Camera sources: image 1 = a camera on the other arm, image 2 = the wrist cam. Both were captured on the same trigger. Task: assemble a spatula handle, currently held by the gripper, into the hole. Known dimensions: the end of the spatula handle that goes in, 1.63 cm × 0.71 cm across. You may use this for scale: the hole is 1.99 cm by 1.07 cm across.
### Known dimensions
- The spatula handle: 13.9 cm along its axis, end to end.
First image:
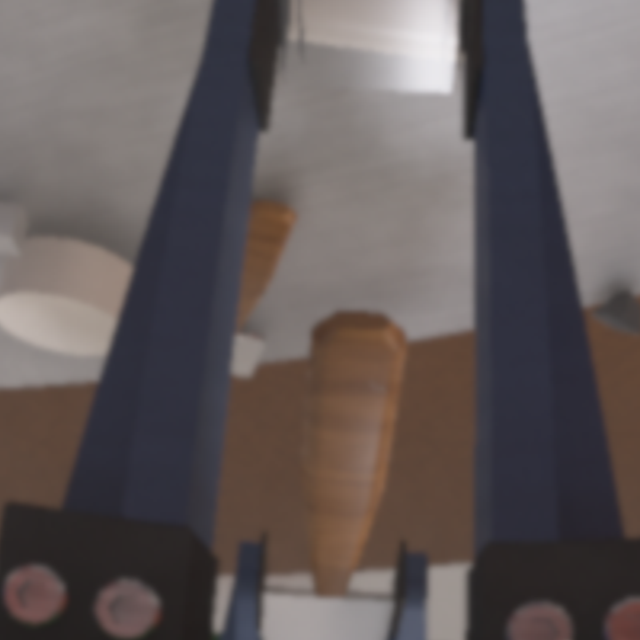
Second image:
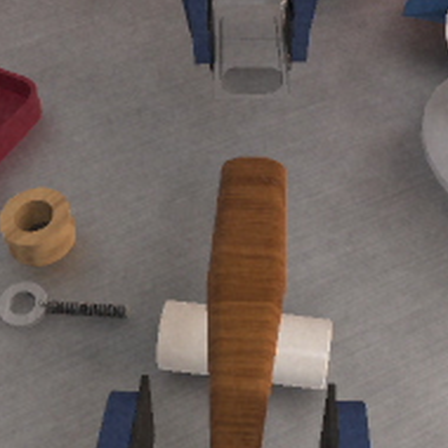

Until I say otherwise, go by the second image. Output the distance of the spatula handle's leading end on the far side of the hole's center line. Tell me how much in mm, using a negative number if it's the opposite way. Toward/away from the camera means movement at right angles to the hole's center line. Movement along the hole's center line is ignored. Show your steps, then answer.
The second image: leading end at (253, 163), hole at (251, 80)
The first image: leading end at (360, 319), hole at (372, 52)
Let g be the gap along the axis, d the offset away from the second image's camera, and s the offset to the right in the second image
s ≈ -0.5 mm
In the second image it looks 21.5 mm out along the axis: 0.59 g + 0.81 d = 21.5
In the first image it looks 45.1 mm out along the axis: 0.72 g - 0.7 d + 0.05 s = 45.1
Solving: g = 51.8 mm, d = -11.2 mm
Answer: -11.2

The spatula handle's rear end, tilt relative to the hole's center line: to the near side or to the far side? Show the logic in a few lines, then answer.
If it were straight, the spatula handle would be seen about 42° from end-on
It's seen about 31° from end-on
Its rear end leans 42 - 31 = 11° to the near side, so its leading end points to the far side
Answer: near side

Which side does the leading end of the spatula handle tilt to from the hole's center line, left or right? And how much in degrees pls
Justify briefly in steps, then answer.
Leading end at (253, 163)
50 mm back along its center line: (245, 287)
If it were straight, that would be at (260, 320)
The difference has a component of 13.2 px left
At about 4.75 px/mm, that's 13.2 / 4.75 = 2.8 mm
Its rear end leans asin(2.8 / 50) = 3° that way, so its leading end points right
Answer: right, 3 deg

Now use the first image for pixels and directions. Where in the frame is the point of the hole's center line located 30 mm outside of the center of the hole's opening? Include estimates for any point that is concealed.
(370, 187)

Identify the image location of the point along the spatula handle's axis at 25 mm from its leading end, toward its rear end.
(350, 409)

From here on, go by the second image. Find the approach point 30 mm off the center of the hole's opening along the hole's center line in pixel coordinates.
(254, 141)

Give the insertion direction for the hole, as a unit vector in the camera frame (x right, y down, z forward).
[-0.02, -0.85, 0.53]

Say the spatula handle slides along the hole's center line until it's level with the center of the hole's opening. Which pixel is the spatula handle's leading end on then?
(248, 51)

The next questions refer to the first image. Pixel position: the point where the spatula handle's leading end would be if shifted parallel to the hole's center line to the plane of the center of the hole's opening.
(361, 111)
